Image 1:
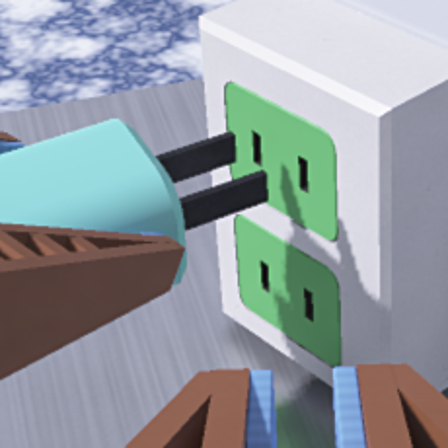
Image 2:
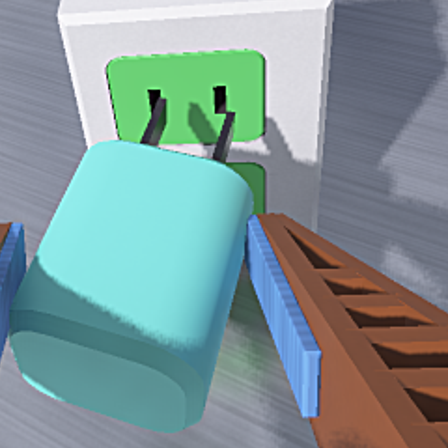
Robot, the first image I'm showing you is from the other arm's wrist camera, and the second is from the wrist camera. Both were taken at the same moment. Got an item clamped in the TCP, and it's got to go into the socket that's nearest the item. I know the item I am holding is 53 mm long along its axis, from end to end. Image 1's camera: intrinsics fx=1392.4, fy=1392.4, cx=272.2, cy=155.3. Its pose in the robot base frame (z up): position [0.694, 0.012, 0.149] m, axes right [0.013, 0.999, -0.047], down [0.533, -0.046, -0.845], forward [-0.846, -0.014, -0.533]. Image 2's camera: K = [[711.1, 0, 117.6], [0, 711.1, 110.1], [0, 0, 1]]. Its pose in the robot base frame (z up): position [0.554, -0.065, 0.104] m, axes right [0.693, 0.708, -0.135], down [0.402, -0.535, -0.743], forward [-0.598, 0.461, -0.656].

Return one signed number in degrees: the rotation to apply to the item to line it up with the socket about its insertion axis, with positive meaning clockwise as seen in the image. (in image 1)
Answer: -5

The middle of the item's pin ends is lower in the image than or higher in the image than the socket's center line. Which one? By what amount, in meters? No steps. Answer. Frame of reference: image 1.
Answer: Higher, 0.0018 m

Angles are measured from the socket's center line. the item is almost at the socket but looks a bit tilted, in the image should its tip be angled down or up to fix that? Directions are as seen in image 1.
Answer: its tip should be angled up.

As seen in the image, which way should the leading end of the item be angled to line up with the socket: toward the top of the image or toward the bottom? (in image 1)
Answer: top

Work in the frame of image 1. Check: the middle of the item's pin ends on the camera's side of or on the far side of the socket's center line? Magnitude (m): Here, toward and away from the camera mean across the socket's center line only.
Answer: Camera's side, 0.0041 m

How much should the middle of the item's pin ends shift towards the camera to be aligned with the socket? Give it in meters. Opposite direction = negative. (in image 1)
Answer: -0.0041

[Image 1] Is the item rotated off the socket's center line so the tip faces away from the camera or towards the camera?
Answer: Towards

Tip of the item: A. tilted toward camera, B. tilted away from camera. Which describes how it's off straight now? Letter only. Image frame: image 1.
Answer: A

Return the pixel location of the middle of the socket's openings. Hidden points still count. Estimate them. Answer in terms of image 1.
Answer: (279, 161)

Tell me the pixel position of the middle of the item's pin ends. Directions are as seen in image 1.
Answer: (250, 165)

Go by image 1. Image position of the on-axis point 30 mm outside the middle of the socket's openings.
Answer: (150, 229)

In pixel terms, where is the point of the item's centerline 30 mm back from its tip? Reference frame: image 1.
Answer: (93, 219)

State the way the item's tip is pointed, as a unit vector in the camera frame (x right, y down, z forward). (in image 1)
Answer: [0.89, -0.30, 0.34]

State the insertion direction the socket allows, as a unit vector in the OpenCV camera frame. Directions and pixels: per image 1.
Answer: [0.74, -0.39, 0.55]

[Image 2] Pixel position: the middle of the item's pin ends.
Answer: (197, 115)

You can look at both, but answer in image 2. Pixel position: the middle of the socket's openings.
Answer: (187, 101)

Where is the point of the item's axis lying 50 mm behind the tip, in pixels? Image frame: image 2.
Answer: (105, 363)

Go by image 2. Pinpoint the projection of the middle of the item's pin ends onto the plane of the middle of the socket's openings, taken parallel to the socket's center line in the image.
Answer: (196, 85)

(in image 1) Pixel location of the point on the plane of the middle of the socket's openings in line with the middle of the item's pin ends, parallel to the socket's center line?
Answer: (286, 146)

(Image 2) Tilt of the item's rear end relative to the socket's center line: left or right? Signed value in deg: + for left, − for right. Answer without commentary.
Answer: 15
